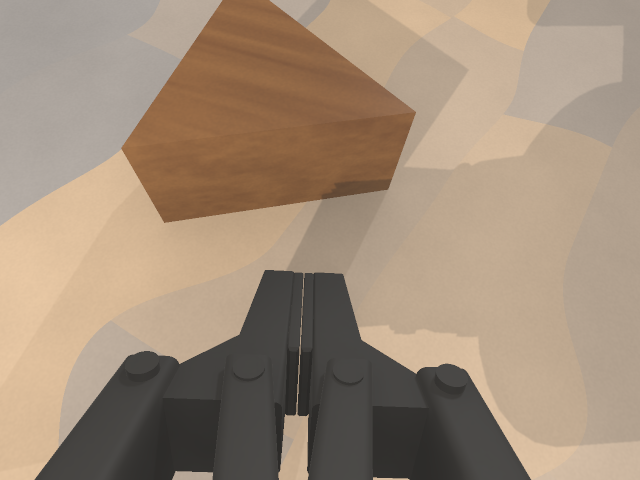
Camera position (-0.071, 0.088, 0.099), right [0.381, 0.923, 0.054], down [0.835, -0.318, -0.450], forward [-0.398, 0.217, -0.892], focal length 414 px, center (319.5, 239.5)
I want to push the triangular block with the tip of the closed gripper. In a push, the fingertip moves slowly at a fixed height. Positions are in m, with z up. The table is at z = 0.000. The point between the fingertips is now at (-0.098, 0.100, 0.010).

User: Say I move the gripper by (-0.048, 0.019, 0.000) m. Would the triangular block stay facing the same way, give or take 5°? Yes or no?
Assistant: No
